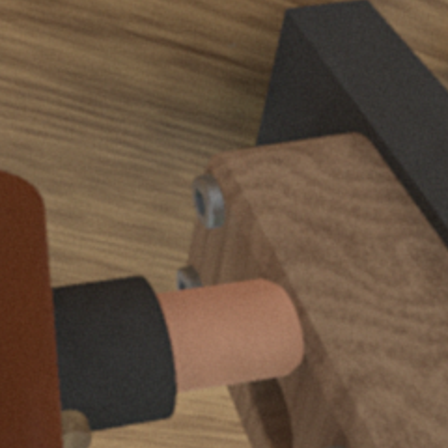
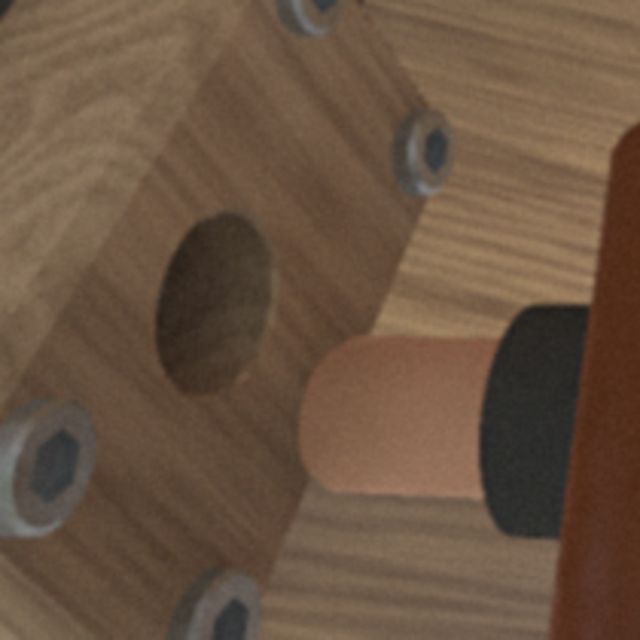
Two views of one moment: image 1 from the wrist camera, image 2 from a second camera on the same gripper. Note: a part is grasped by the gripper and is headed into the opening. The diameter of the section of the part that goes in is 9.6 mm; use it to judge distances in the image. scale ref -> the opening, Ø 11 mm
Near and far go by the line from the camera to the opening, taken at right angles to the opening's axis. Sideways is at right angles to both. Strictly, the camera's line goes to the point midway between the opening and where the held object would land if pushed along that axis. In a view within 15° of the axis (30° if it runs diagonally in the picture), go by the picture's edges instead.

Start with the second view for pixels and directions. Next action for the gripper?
Swing the part's back end 2 degrees towards the camera, pivoting on its tip. Move the part 7 mm up in the image and 13 mm towards the camera. Then slide it straight in.
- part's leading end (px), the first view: x=283, y=324
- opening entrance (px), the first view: x=268, y=404
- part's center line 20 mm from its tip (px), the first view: x=116, y=350
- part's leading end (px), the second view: x=334, y=411
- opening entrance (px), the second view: x=221, y=301
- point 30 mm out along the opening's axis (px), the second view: x=618, y=286
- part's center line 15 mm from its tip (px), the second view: x=518, y=415
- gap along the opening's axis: 0 mm
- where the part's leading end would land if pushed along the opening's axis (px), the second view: x=330, y=411
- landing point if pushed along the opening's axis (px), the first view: x=286, y=323
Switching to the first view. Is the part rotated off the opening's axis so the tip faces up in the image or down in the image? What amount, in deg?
down, 1 degree
